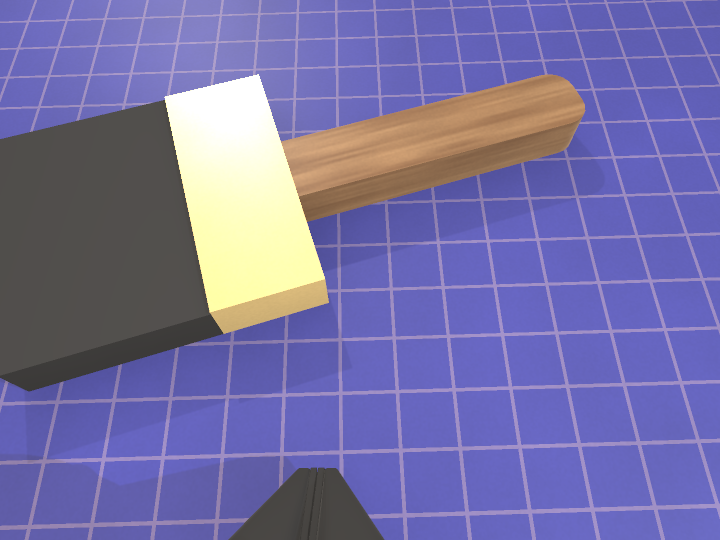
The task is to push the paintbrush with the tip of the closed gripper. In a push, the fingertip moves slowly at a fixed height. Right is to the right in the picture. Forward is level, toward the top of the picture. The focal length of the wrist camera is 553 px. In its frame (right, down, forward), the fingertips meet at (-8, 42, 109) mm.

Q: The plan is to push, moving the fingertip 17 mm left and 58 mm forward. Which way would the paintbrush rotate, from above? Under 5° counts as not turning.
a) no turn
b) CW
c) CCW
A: a

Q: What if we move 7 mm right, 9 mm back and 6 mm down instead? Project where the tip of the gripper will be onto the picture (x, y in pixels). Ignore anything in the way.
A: (356, 534)

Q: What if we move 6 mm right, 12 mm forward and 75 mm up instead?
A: (322, 238)
